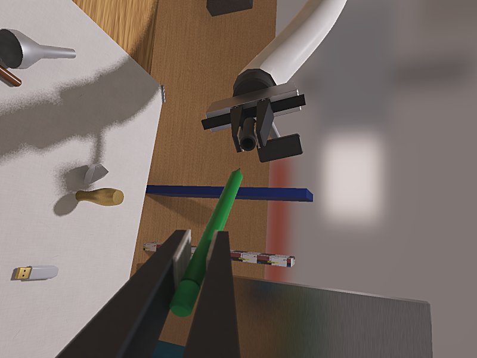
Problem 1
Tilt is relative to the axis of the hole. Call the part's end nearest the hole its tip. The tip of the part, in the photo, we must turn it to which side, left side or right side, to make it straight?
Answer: left
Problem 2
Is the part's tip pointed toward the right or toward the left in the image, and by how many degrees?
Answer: Toward the right, 6.8°
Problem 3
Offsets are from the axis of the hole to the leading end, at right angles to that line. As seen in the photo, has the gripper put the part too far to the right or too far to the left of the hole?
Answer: It has put it too far to the left.
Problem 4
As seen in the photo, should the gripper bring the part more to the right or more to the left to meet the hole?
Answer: It should bring it more to the right.
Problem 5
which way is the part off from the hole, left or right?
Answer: left
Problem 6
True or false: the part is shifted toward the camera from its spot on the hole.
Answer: True
